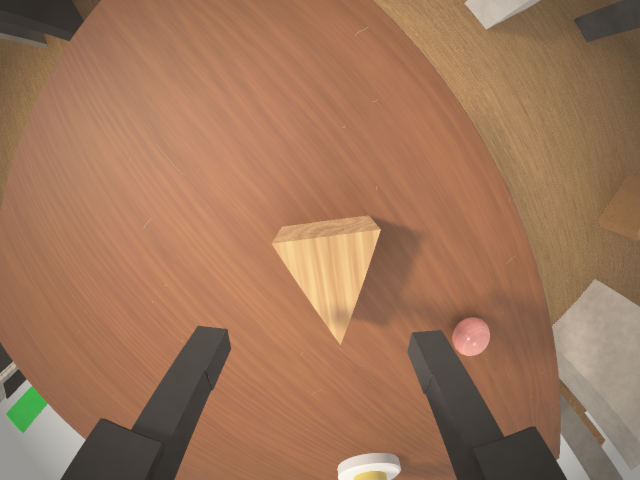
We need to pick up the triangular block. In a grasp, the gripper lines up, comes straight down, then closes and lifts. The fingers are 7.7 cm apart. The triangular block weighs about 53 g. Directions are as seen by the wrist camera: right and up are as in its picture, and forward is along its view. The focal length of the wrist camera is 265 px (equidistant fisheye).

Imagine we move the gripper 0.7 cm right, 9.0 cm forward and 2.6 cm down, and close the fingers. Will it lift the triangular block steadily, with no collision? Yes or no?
No

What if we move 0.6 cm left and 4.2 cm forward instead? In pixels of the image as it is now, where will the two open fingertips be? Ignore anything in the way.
[243, 312] and [376, 316]

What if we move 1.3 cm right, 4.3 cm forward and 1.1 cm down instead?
[275, 332] and [405, 331]

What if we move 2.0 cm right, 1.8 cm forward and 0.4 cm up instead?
[281, 319] and [435, 317]

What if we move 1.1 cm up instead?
[227, 314] and [411, 317]
